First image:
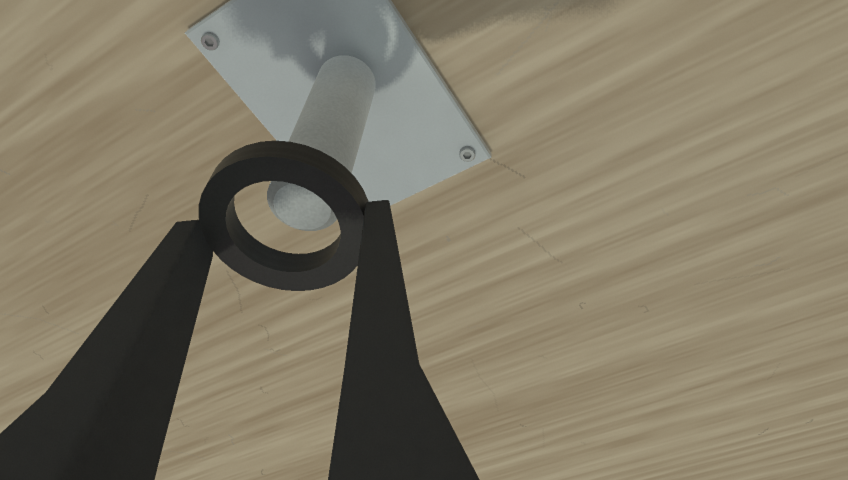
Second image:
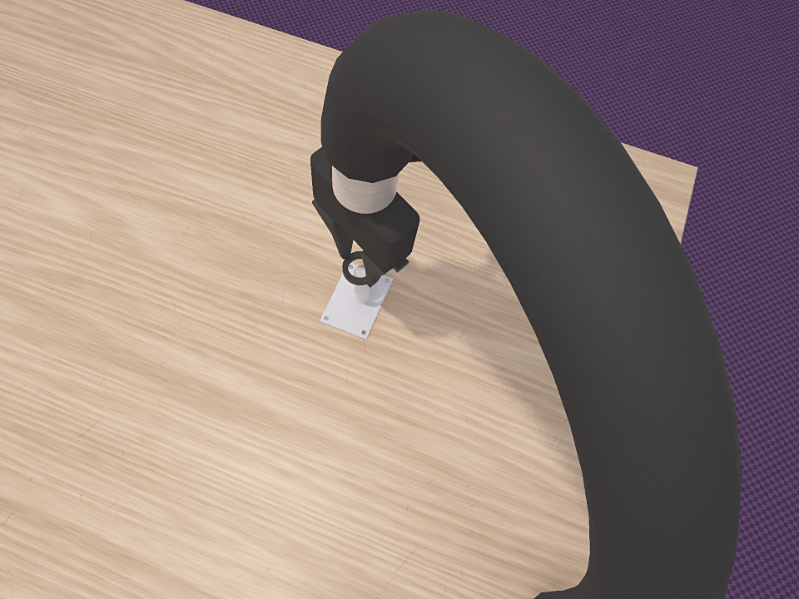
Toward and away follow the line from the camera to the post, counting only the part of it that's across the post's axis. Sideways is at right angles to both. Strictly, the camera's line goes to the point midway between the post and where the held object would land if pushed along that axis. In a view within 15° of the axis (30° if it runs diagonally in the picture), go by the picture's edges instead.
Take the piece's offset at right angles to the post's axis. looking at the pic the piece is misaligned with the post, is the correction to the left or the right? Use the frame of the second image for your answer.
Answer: to the right
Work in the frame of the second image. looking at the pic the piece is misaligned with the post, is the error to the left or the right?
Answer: to the left
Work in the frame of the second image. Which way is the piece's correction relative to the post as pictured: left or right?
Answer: Right
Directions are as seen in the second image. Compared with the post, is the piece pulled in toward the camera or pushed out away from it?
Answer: Pushed out
